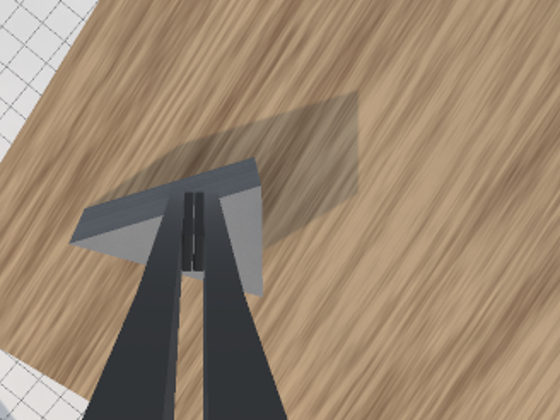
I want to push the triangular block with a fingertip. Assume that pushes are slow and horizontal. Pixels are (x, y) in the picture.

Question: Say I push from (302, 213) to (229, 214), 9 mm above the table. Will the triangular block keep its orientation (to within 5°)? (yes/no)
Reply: yes
